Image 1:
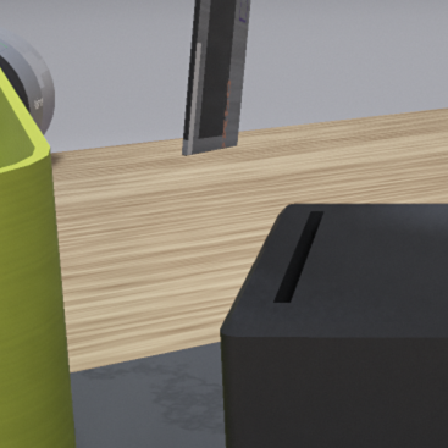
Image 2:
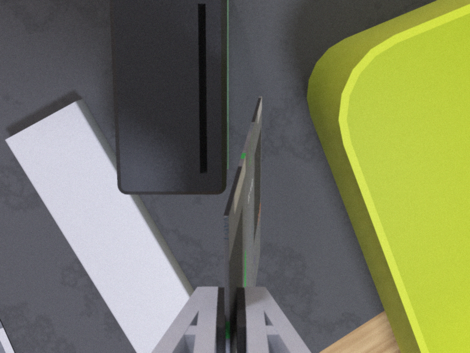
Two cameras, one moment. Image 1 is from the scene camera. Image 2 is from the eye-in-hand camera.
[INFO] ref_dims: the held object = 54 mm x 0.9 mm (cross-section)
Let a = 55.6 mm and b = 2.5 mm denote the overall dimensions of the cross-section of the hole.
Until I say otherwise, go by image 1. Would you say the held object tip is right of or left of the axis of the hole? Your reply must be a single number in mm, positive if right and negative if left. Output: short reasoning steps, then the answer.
Tip at (212, 150), hole at (302, 251)
Gap along the axis ≈ 11.4 mm
Pushed straight in, it lands at (215, 212)
Its miss has a component of 84.5 px left
Scale that way ≈ 5.84 px/mm
Offset = 84.5 / 5.84 = 14.5 mm
Answer: -14.5

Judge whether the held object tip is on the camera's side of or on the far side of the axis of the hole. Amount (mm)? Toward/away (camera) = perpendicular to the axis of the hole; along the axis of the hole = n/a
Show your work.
Tip at (212, 150), hole at (302, 251)
Gap along the axis ≈ 11.4 mm
Pushed straight in, it lands at (215, 212)
Its miss has a component of 41.7 px away from the camera
Scale that way ≈ 1.42 px/mm
Offset = 41.7 / 1.42 = 29.4 mm
Answer: 29.4 mm to the far side

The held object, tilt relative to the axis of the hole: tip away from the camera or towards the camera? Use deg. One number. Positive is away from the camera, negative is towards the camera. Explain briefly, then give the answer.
If it were straight, the held object would be seen about 79° from end-on
It's seen about 87° from end-on
Its rear end leans 87 - 79 = 8° away from the camera, so its tip points towards the camera
Answer: -8

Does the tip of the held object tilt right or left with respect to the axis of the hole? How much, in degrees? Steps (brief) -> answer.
Tip at (212, 150)
20 mm back along its center line: (222, 37)
If it were straight, that would be at (206, 37)
The difference has a component of 15.4 px right
At about 5.71 px/mm, that's 15.4 / 5.71 = 2.7 mm
Its rear end leans asin(2.7 / 20) = 8° that way, so its tip points left
Answer: 8° left
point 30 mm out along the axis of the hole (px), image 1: (296, 63)
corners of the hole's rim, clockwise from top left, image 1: (310, 211), (324, 211), (290, 302), (273, 302)
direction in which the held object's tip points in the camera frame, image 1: [-0.11, 0.98, 0.15]
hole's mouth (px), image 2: (202, 91)
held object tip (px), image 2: (259, 178)
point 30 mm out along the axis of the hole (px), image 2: (197, 99)
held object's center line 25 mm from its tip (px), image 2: (253, 210)
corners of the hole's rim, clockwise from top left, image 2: (197, 3), (205, 3), (207, 173), (199, 173)
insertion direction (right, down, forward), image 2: [-0.01, -0.22, 0.98]
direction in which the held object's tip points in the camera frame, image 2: [0.11, -0.36, 0.93]
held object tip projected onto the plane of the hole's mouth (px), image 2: (258, 171)

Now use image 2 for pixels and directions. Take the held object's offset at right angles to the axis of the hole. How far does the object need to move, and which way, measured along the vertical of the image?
27.0 mm toward the top

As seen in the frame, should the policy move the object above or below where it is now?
Above
